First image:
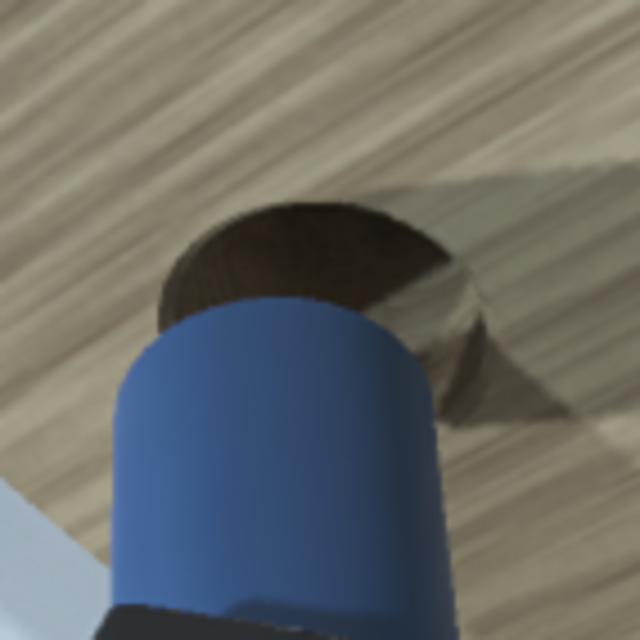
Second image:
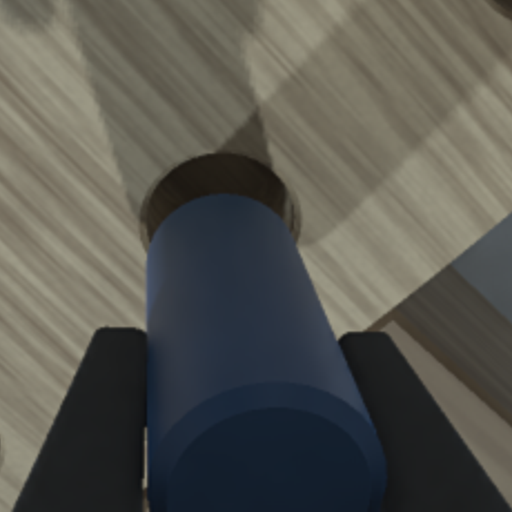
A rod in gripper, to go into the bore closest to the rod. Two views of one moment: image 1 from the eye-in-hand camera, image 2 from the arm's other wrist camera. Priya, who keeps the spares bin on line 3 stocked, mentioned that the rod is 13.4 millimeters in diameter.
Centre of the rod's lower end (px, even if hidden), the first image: (273,401)
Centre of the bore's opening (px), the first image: (327,337)
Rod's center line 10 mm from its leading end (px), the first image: (281,580)
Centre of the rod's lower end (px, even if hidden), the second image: (221,262)
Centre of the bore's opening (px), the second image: (220,223)
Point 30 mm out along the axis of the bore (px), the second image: (238,410)
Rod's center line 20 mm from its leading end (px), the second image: (239,348)
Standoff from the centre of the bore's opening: 4.4 mm
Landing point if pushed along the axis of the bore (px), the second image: (219,240)
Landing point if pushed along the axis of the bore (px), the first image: (287,332)
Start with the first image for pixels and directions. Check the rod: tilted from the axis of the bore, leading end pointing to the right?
No
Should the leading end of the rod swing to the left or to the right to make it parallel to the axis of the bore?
Right
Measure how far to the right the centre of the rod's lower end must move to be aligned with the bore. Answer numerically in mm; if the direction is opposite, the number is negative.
1.8
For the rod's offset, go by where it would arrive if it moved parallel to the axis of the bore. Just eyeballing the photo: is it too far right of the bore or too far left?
It's too far left.
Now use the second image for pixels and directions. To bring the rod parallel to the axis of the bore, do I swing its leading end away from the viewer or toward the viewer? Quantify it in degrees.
9° toward
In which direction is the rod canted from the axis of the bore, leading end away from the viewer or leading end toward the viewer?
Away
